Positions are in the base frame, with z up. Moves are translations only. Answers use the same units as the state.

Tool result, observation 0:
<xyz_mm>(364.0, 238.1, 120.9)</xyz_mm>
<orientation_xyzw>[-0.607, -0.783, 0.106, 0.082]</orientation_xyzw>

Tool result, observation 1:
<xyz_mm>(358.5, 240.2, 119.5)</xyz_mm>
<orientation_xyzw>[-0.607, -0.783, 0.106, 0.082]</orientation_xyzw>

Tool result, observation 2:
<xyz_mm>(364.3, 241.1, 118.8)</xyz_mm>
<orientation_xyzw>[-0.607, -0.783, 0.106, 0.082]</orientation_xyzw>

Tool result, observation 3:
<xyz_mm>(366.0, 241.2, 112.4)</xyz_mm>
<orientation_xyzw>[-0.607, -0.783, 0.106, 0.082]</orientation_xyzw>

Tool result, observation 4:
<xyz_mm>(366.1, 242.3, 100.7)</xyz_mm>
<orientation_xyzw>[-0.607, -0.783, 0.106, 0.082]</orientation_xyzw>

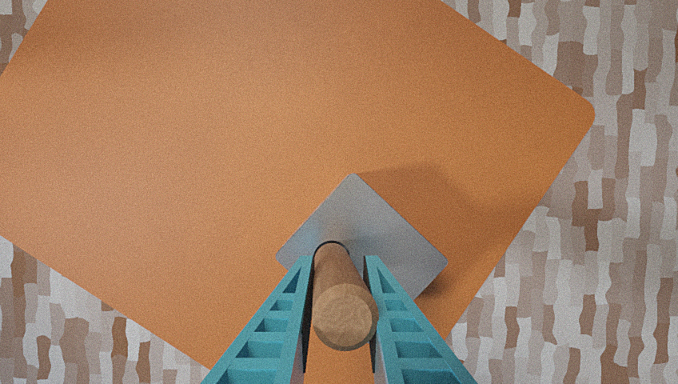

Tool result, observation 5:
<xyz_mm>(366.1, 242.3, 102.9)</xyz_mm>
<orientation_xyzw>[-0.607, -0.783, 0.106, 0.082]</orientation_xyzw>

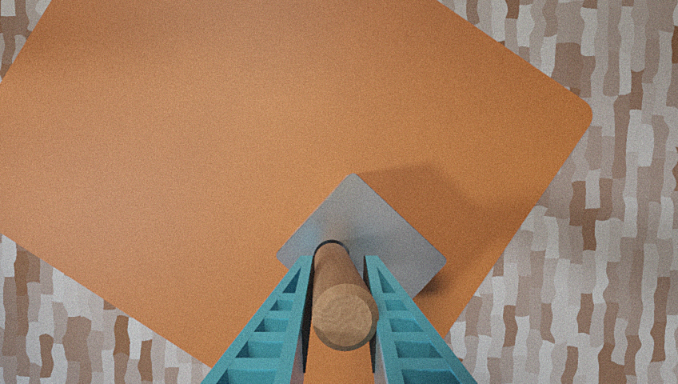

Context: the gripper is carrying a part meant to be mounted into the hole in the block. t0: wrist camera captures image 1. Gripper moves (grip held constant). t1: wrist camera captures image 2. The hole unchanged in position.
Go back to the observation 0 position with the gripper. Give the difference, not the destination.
(-2.1, -4.2, 18.0)
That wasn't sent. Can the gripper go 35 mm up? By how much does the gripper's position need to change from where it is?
(0.0, 0.0, 35.0)
